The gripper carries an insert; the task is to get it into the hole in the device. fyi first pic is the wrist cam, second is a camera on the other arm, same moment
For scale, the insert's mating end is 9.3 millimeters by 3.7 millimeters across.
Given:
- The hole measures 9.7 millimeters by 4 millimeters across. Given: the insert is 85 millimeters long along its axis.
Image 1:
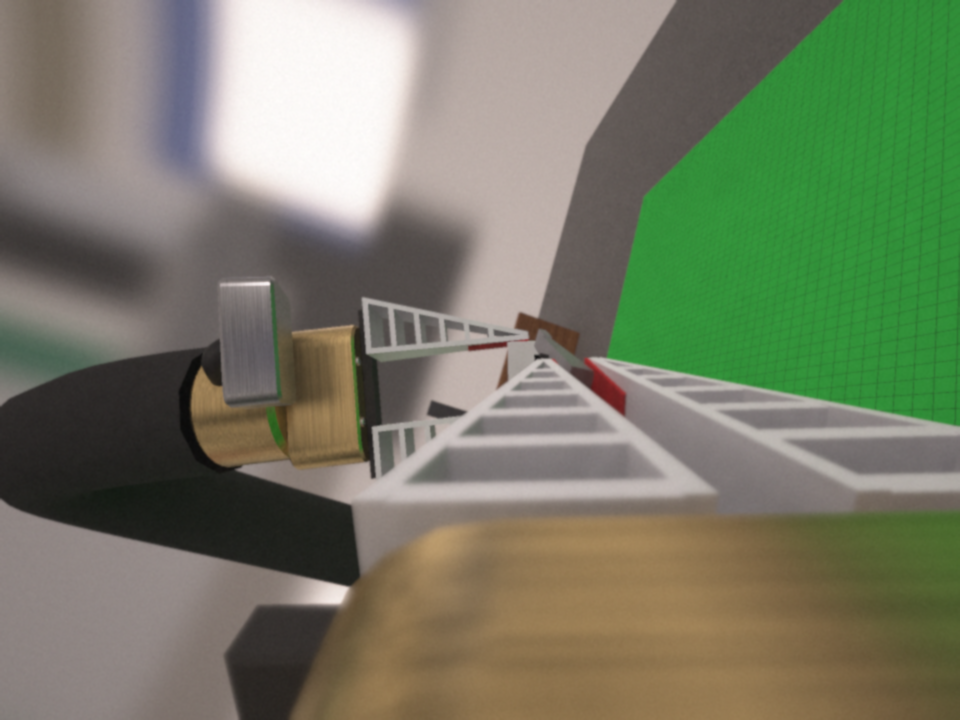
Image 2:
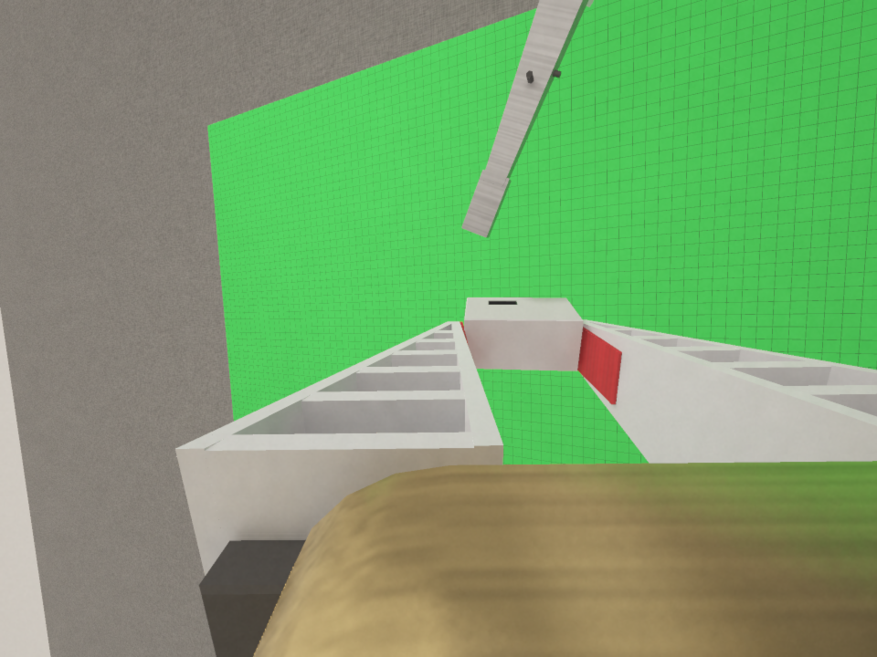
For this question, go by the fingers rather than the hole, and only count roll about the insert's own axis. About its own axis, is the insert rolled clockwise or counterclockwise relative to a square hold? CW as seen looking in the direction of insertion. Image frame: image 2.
Clockwise
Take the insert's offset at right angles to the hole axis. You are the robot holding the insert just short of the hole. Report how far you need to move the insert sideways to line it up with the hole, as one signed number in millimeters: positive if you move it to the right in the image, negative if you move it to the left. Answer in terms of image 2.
+10.0 mm
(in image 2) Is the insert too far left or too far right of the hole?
left
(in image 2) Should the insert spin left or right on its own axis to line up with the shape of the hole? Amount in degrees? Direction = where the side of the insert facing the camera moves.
Right, 16 degrees
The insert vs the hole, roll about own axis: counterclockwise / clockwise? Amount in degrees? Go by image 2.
Clockwise, 16 degrees
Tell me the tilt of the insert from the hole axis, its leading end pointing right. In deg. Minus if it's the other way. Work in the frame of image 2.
-21
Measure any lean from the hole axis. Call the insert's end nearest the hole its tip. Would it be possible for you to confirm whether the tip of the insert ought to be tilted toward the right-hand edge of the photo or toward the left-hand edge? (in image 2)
It ought to be tilted toward the right-hand edge.
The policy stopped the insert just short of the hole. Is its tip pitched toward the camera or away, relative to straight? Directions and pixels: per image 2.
Its tip is pitched toward the camera.
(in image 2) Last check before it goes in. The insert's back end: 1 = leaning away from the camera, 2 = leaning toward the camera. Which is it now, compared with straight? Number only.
1
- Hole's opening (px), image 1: (538,363)
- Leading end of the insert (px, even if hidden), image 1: (539,338)
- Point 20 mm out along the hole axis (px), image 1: (539,358)
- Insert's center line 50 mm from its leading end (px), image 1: (556,361)
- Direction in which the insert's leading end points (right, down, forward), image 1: [0.02, -0.24, 0.97]
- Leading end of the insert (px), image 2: (475,233)
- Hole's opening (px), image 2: (502,302)
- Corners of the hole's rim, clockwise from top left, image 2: (488,300), (515,301), (516,304), (489,304)
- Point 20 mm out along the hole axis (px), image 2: (504,246)
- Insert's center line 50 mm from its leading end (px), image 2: (537,68)
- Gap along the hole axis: 24.6 mm
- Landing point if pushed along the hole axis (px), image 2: (474,302)
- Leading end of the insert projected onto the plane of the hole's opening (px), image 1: (538,346)
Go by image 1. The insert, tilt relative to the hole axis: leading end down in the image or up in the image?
Up
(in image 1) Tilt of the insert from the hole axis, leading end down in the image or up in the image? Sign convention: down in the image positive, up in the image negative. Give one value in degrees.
-21
